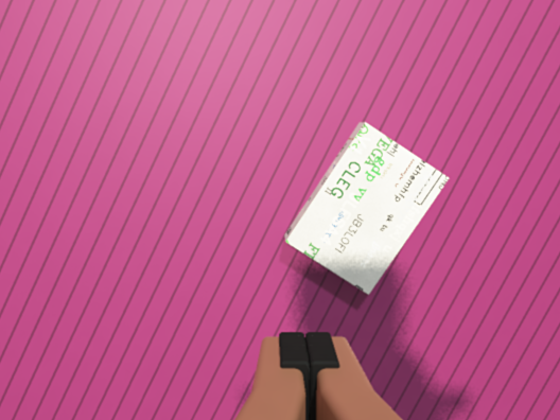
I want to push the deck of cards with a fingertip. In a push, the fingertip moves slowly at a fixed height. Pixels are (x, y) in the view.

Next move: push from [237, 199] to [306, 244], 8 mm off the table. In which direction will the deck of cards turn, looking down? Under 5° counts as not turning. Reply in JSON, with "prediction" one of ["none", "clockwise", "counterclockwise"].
{"prediction": "counterclockwise"}
